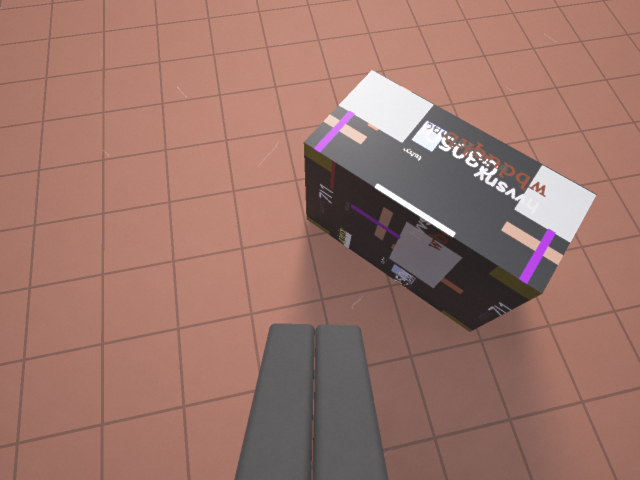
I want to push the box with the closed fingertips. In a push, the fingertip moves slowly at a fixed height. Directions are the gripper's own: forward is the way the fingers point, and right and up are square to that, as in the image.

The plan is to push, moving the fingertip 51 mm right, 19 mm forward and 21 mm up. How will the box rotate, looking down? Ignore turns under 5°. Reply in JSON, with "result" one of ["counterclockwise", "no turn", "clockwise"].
{"result": "counterclockwise"}
